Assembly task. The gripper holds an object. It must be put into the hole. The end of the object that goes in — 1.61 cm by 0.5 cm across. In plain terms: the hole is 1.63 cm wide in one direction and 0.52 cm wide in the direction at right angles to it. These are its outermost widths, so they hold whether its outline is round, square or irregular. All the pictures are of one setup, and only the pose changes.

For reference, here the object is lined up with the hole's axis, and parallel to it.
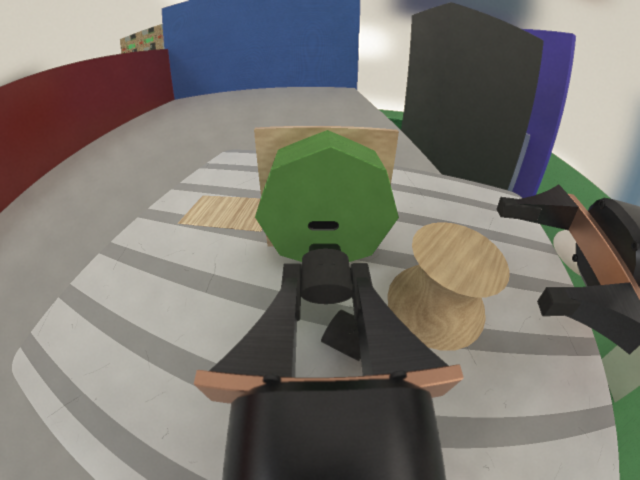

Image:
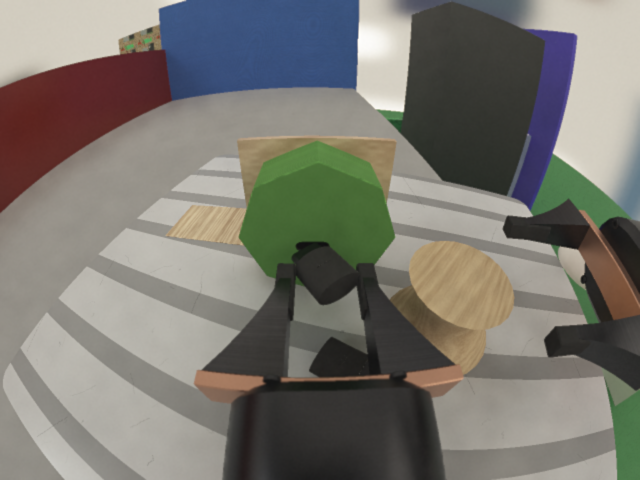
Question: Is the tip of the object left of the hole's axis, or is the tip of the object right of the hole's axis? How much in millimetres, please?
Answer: left, 4.0 mm

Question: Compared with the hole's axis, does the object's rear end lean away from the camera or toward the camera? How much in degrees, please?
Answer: toward, 5 degrees

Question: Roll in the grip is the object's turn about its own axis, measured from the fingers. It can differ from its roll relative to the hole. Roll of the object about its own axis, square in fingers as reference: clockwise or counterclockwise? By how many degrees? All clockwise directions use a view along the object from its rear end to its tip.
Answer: counterclockwise, 11 degrees

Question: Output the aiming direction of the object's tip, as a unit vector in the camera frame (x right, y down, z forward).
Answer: [-0.51, -0.50, 0.70]
